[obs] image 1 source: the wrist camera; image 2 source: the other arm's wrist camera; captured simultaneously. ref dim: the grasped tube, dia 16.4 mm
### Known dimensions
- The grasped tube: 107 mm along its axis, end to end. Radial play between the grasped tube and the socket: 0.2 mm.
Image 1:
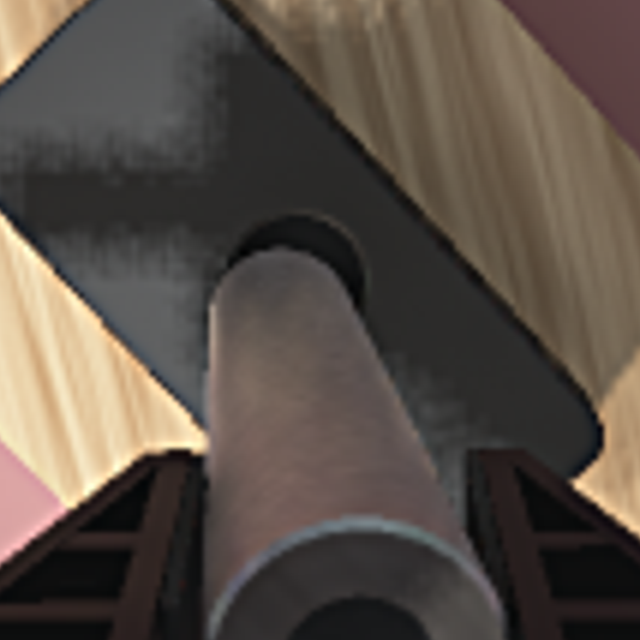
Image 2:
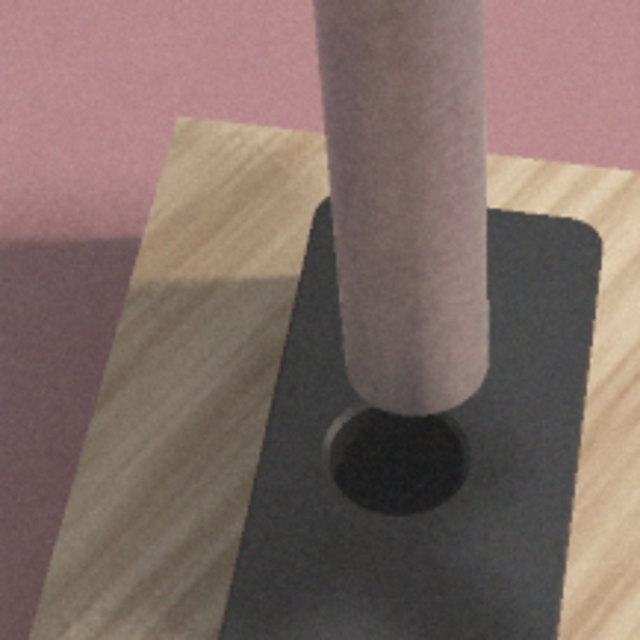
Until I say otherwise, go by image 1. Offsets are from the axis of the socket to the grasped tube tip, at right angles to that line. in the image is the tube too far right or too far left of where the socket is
too far left

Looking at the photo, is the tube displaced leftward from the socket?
Yes

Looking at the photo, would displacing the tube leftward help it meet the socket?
No

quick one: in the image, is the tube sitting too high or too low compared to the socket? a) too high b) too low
b

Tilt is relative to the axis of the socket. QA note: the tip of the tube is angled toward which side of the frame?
Left
